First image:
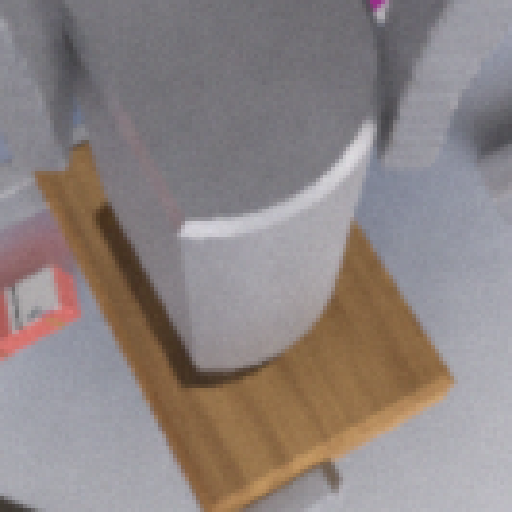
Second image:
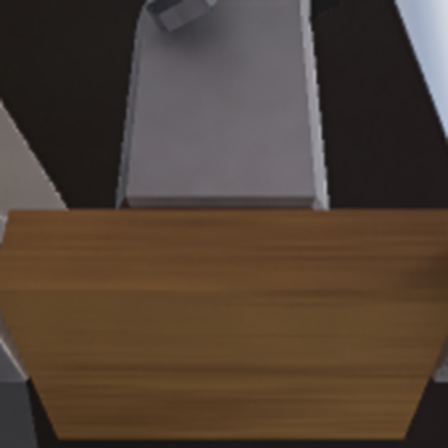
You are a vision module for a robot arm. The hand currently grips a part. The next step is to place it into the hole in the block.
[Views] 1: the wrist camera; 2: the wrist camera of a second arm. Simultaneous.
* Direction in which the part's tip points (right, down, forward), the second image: [0.00, 0.85, -0.52]
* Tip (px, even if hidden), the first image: (213, 248)
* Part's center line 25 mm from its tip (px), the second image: (223, 147)
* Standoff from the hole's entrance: 8.1 mm
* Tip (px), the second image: (222, 247)
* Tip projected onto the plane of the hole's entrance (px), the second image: (221, 284)
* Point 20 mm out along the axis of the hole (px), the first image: (192, 221)

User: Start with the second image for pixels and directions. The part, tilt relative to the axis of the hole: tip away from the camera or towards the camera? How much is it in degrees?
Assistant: 0°

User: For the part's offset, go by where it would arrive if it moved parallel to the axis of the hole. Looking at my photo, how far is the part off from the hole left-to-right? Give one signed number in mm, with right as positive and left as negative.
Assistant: +1.2 mm

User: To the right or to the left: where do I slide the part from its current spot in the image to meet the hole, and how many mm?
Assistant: To the left, 1.2 mm
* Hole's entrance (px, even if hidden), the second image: (214, 274)
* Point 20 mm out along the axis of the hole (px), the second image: (216, 187)
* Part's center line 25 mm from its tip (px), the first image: (210, 181)
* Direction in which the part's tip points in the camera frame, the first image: [0.02, 0.40, 0.92]
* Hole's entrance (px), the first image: (197, 267)

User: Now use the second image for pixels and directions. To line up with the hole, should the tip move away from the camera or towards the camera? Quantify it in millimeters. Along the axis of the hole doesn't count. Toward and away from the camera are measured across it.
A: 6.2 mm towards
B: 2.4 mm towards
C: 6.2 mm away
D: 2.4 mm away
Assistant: B
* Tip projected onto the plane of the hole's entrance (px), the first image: (215, 265)

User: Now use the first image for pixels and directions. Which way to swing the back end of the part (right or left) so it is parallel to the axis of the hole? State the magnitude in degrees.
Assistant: 0°
